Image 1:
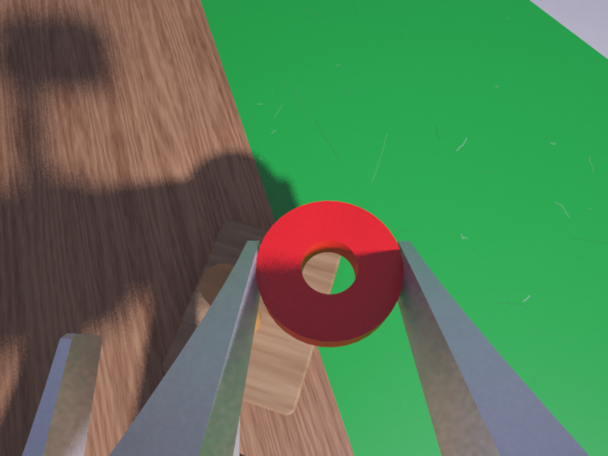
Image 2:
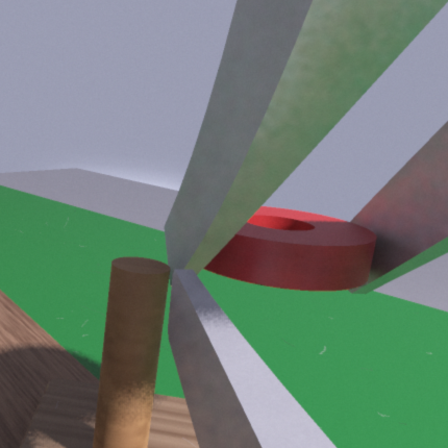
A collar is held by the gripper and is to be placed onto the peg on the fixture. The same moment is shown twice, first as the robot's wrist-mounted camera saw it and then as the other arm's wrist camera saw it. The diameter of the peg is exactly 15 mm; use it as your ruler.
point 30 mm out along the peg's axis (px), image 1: [201, 254]
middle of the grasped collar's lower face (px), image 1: [328, 277]
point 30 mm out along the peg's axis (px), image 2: [154, 148]

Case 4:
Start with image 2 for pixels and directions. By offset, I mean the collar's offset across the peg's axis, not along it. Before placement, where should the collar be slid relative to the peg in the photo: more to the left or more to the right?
It should be slid more to the left.

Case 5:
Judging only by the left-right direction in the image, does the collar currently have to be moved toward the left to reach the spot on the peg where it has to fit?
Yes

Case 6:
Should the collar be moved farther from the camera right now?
No

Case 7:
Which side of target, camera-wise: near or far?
Far.

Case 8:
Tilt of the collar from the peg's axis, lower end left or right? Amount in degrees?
0°
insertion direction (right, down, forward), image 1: [0.01, 0.40, 0.92]
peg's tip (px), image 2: [140, 265]
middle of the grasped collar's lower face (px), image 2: [271, 263]
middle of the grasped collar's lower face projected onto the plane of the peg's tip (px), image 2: [270, 267]
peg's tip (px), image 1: [222, 284]
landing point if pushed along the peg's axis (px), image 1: [328, 278]
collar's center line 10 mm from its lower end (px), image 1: [329, 267]

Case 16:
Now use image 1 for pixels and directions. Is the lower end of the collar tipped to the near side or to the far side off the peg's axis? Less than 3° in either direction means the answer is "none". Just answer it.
none
